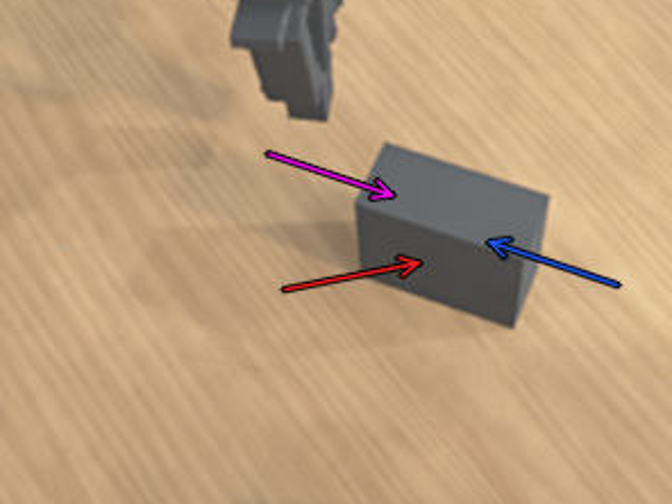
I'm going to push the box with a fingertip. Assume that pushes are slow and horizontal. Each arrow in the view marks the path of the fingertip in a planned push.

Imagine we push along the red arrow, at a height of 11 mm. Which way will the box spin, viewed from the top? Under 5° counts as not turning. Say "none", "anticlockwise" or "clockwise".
clockwise
